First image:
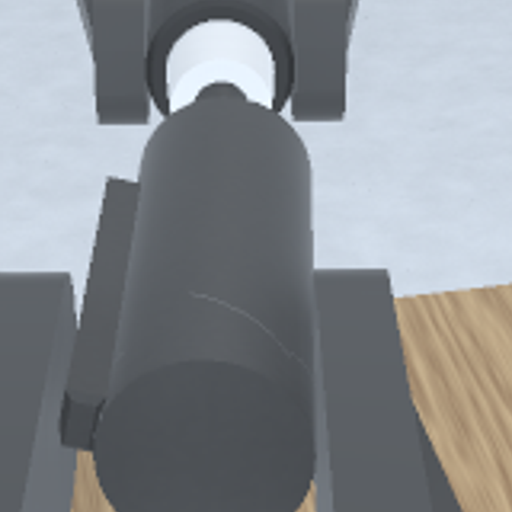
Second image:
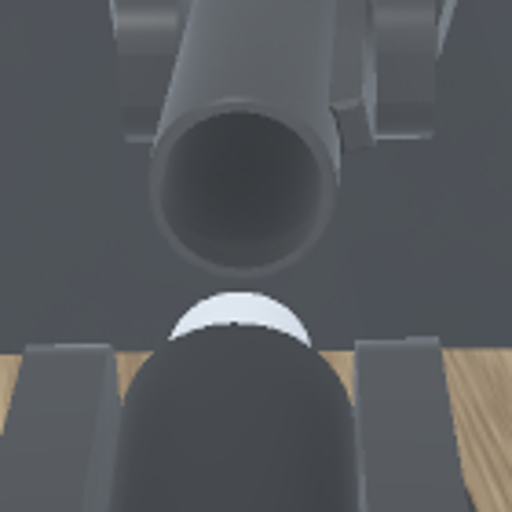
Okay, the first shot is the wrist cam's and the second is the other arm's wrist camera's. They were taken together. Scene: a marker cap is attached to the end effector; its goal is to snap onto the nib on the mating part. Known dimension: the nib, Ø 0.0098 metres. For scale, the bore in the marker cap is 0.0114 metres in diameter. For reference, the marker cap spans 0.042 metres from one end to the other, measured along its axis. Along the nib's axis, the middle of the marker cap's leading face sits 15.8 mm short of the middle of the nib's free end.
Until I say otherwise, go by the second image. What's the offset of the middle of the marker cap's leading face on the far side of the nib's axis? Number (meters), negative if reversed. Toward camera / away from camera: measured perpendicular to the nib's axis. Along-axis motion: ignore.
-0.0025
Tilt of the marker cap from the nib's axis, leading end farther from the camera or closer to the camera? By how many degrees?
closer, 1.1°
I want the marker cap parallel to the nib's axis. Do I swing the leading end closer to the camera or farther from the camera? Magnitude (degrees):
farther, 1.1°
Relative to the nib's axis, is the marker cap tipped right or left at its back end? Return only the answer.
right
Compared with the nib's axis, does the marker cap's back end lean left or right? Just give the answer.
right
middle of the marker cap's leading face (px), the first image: (225, 176)
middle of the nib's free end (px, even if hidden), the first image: (221, 133)
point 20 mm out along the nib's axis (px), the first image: (224, 228)
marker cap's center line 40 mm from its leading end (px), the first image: (205, 438)
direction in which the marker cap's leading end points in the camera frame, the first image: [0.03, -0.51, 0.86]
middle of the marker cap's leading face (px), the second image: (241, 191)
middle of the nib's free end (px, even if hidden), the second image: (241, 317)
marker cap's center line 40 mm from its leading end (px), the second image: (268, 28)
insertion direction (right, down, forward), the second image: [0.00, 0.48, -0.88]
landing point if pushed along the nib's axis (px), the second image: (237, 281)
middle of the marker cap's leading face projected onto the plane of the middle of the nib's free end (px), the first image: (223, 105)
